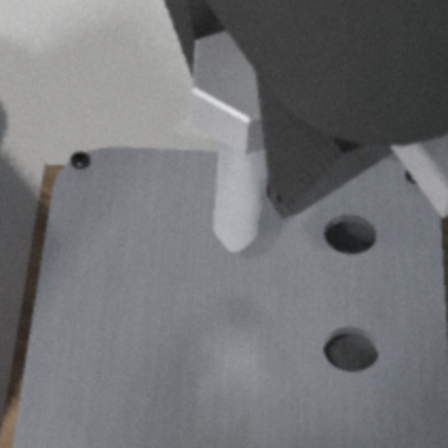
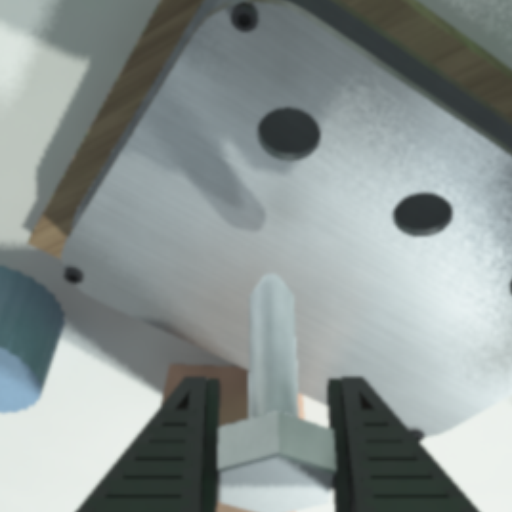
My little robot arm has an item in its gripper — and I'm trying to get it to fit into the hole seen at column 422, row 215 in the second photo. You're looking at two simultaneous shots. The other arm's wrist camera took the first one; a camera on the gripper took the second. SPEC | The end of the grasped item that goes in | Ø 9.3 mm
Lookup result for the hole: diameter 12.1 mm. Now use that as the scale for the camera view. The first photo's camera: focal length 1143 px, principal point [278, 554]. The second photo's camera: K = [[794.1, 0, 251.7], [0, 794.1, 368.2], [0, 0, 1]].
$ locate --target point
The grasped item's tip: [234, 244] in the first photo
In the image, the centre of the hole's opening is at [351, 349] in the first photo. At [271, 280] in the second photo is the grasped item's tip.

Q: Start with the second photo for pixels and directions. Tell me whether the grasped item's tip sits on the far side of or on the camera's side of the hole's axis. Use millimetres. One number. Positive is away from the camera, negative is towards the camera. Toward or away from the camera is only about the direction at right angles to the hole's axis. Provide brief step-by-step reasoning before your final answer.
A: The second photo: leading end at [271, 280], hole at [422, 215]
The first photo: leading end at [234, 244], hole at [351, 349]
Let g be the gap along the axis, d the offset away from the second photo's camera, and s the offset to the right in the second photo
s ≈ -30.1 mm
In the second photo it looks 11.7 mm out along the axis: 0.67 g + 0.73 d + 0.1 s = 11.7
In the first photo it looks 18.4 mm out along the axis: 0.62 g - 0.52 d - 0.59 s = 18.4
Solving: g = 10.1 mm, d = 10.8 mm
So: 10.8
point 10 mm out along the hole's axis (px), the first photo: [355, 318]
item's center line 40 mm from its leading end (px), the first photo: [247, 107]
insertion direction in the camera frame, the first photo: [-0.04, 0.47, 0.88]
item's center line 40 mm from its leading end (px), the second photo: [274, 443]
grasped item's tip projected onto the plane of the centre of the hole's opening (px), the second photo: [275, 246]
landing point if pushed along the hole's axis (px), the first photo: [234, 276]

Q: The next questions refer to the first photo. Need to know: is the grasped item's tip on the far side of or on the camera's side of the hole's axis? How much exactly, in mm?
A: far side, 17.9 mm
